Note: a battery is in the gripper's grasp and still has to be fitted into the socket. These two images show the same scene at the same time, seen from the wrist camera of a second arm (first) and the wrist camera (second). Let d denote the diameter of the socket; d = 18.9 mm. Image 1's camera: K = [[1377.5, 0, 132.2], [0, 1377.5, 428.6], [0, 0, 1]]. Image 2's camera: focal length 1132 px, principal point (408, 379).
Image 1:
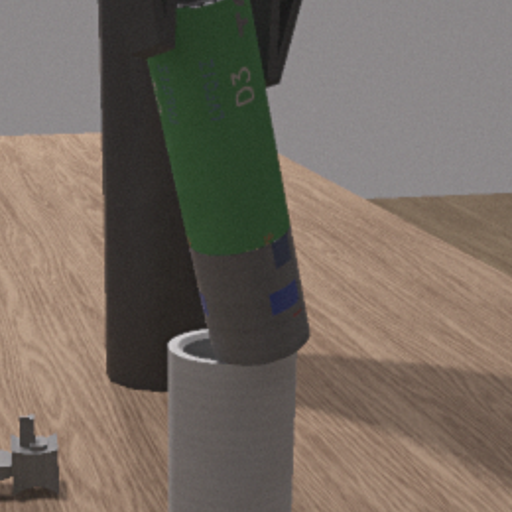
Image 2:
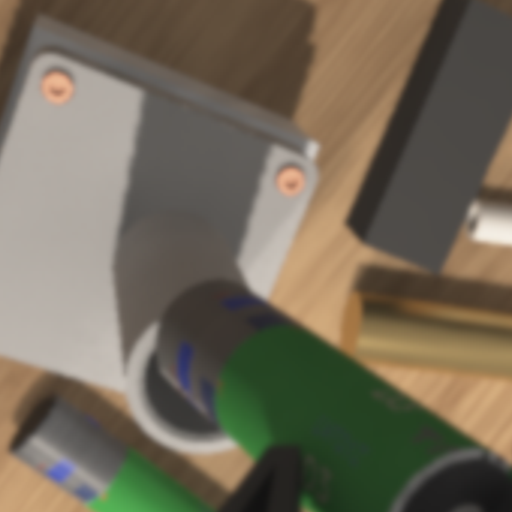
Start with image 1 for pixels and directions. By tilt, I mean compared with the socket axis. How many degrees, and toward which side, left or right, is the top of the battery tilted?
12 degrees, left
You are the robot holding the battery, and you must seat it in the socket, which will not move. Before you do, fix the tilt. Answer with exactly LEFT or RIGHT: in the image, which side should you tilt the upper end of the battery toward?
RIGHT
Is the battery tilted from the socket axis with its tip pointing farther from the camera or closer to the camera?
Farther
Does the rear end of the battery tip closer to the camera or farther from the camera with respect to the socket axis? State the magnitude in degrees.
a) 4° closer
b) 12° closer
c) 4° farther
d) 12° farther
b
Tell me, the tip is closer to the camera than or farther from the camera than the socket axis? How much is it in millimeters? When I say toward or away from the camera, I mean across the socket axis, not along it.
5.9 mm closer
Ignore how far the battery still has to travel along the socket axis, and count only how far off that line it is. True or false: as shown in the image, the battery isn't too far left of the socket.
True
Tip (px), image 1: (261, 342)
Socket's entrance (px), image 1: (232, 345)
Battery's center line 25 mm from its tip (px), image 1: (236, 218)
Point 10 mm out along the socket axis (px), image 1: (233, 294)
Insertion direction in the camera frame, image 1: [0.01, 0.94, 0.34]
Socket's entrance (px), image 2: (206, 381)
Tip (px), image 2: (212, 337)
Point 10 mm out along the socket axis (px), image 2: (214, 406)
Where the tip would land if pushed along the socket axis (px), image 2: (210, 332)
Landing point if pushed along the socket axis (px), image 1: (261, 354)
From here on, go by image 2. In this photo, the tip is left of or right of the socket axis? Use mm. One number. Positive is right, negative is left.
2.8
